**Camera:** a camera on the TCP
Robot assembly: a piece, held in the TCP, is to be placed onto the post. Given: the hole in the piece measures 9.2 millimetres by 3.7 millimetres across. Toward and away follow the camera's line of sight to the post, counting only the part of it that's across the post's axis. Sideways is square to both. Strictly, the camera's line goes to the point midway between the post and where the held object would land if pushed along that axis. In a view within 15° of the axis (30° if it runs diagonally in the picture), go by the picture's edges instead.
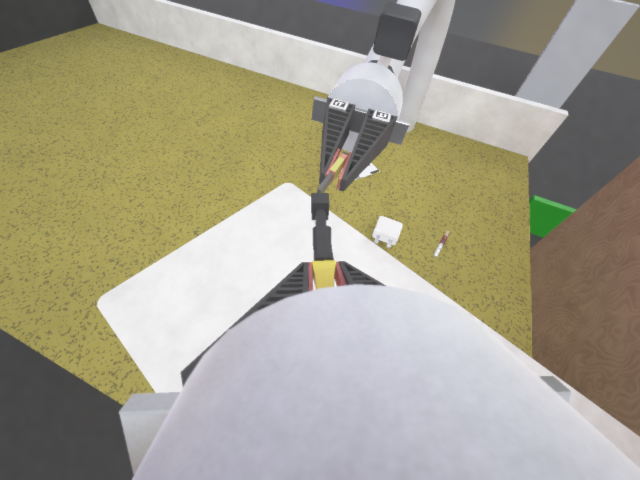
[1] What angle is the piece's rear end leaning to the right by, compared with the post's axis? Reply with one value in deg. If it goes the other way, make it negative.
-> 26
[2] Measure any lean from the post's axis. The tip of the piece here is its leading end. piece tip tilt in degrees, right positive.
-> -26
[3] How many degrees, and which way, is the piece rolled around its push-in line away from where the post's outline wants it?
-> 6° counterclockwise.
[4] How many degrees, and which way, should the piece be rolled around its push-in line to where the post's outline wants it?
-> 6° clockwise.
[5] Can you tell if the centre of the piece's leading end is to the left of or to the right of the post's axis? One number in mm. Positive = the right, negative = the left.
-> 4.1
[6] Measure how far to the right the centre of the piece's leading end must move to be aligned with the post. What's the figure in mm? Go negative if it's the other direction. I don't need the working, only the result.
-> -4.1
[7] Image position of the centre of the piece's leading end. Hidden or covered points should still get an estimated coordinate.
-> (319, 201)
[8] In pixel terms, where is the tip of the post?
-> (318, 193)
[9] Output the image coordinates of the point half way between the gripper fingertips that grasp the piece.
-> (323, 270)
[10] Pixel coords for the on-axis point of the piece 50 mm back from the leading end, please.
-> (323, 259)
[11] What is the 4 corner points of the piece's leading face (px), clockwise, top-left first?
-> (311, 192), (328, 192), (327, 209), (311, 210)
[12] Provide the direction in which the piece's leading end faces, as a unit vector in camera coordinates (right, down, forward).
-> [-0.04, -0.80, 0.60]
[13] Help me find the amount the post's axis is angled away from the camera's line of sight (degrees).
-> 44 degrees
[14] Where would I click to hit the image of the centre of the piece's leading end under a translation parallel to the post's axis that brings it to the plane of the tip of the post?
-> (323, 195)
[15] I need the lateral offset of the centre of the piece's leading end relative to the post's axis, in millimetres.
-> 4.4 mm
